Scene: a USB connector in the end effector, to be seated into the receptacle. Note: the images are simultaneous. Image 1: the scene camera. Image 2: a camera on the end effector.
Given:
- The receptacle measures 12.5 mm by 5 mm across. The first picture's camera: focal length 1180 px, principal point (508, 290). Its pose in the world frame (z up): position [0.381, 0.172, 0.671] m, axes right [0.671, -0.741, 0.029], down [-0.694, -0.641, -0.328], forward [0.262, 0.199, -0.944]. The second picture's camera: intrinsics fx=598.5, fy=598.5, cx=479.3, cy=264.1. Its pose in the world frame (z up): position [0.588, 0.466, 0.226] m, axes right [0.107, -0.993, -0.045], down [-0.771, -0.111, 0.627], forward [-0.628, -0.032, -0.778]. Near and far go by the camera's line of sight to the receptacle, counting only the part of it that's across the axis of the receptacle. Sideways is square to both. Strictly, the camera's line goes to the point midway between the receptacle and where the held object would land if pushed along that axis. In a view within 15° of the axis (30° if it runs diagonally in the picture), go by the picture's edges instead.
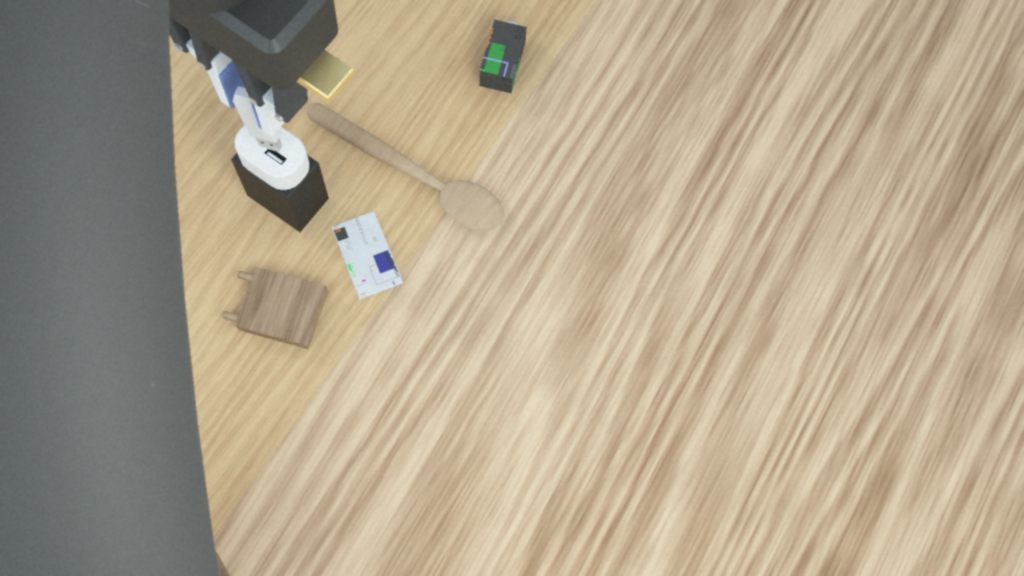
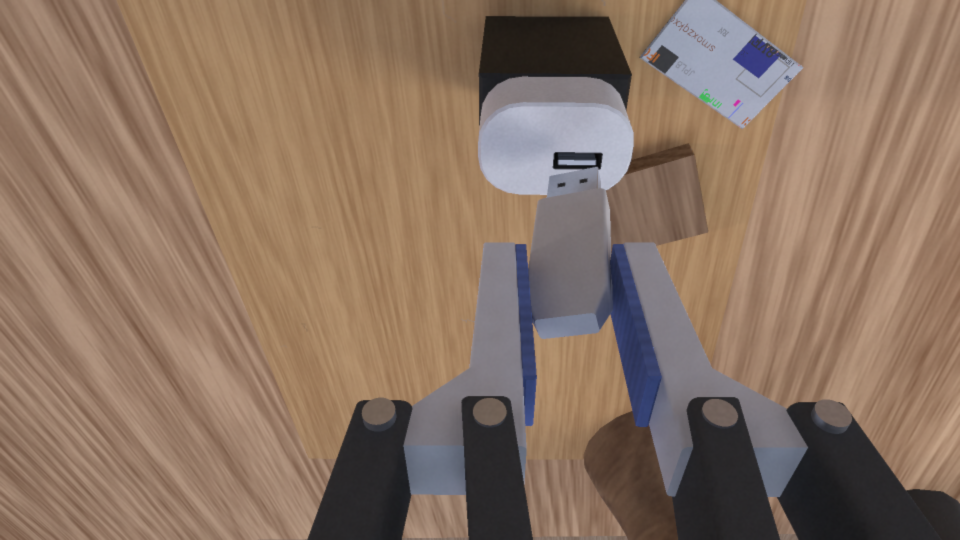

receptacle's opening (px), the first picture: (275, 155)
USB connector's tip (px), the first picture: (271, 145)
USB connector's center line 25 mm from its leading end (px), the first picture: (259, 121)
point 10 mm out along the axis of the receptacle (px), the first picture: (272, 147)
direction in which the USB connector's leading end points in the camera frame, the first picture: [0.05, 0.39, 0.92]
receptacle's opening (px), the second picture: (577, 161)
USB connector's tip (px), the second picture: (575, 178)
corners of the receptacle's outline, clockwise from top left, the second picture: (553, 151), (603, 152), (600, 169), (552, 169)
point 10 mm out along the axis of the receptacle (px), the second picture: (580, 181)
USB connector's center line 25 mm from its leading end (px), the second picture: (571, 238)
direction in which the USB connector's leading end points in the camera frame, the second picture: [0.15, -0.62, 0.77]
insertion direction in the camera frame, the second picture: [0.04, -0.63, 0.78]
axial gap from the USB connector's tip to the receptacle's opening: 10 mm
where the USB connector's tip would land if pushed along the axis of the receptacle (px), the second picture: (572, 159)
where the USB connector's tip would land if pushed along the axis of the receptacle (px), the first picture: (274, 153)
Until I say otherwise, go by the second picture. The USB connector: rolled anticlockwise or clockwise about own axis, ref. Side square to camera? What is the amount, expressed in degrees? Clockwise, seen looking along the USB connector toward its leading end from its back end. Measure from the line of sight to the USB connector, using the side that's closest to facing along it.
anticlockwise, 14.5 deg
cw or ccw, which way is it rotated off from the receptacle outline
ccw
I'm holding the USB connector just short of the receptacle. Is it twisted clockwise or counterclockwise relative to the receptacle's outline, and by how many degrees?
Counterclockwise, 16.9 degrees.
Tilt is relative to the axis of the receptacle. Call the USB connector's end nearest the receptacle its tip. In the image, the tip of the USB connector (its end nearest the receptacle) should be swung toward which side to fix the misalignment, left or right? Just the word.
left
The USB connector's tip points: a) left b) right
b
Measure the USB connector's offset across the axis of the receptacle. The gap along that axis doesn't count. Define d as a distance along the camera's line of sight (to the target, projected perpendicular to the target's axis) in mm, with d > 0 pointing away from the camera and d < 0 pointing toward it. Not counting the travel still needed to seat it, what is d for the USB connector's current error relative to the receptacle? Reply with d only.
-1
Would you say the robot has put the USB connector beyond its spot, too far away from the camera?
No
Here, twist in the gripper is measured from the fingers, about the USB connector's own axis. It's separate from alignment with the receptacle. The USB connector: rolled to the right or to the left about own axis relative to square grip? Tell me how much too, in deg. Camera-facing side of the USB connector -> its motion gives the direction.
left, 16.9 deg
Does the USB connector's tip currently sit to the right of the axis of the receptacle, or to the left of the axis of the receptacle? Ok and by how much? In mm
left, 1 mm
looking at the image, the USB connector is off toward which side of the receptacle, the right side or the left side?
the left side
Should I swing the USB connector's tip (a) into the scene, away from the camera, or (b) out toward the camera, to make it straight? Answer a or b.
b
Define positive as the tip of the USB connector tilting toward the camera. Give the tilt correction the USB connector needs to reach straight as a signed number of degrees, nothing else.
1.7
